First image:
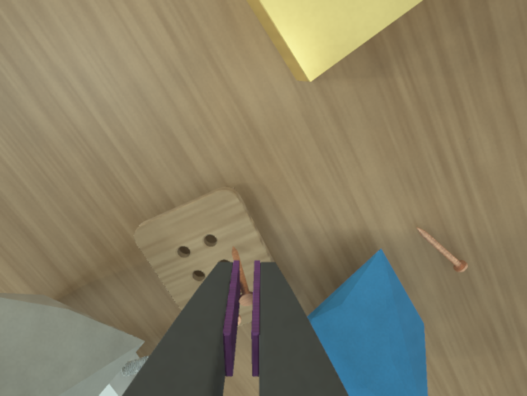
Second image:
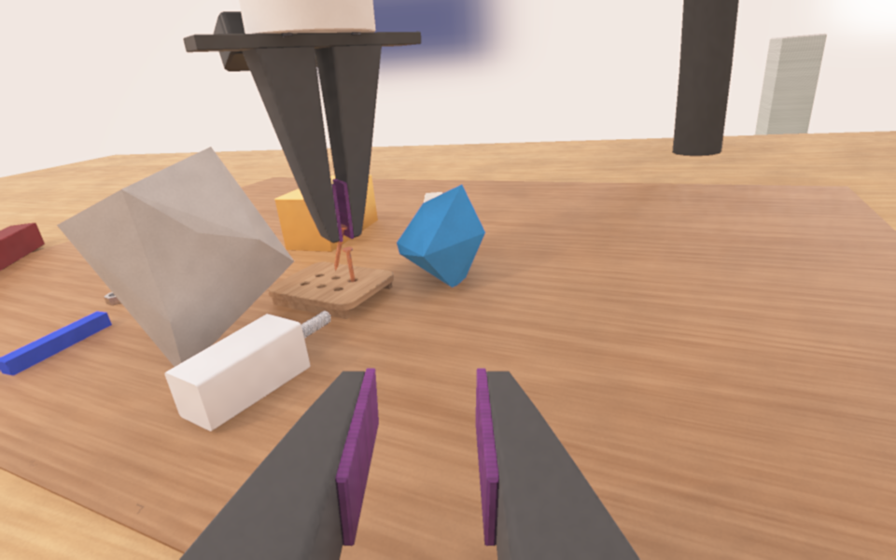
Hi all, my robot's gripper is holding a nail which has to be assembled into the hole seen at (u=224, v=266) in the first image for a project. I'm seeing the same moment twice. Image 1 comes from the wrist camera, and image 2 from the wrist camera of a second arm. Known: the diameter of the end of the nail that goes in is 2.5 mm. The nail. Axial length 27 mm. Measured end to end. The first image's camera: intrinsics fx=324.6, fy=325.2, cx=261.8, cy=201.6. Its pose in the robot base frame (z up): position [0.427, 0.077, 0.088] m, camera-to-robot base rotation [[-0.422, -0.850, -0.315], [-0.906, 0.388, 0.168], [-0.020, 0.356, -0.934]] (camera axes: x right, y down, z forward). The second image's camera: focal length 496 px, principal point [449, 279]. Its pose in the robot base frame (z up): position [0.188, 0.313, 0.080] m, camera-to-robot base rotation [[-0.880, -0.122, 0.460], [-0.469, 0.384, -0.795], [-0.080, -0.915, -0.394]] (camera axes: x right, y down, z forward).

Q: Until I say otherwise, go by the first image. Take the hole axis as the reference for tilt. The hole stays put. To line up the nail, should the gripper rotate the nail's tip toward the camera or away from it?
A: Rotate the tip 6.3° away from the camera.

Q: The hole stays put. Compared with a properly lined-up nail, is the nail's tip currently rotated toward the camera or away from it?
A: The tip is rotated 6.3° toward the camera.

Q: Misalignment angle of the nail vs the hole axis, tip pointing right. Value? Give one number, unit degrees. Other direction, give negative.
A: -17.0

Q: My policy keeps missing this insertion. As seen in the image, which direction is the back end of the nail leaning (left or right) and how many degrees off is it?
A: Right, 17.0 degrees

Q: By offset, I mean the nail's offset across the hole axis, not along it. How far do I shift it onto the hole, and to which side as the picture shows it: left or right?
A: 1.6 mm to the left

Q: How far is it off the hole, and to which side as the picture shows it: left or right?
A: 1.6 mm to the right

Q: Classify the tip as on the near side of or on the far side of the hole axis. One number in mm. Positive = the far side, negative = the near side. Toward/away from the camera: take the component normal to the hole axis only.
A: -9.5

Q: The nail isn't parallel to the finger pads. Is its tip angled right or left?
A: left
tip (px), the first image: [233, 246]
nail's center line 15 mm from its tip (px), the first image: [240, 273]
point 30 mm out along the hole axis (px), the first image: [211, 318]
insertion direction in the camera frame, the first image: [0.02, -0.36, 0.93]
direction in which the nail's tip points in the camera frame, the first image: [-0.24, -0.50, 0.83]
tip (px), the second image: [335, 271]
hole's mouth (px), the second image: [336, 277]
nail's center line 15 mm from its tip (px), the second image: [339, 246]
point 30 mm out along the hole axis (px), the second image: [326, 225]
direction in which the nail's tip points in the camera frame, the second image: [-0.23, 0.90, 0.36]
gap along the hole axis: 0.2 mm
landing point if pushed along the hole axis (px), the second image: [335, 271]
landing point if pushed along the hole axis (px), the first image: [233, 246]
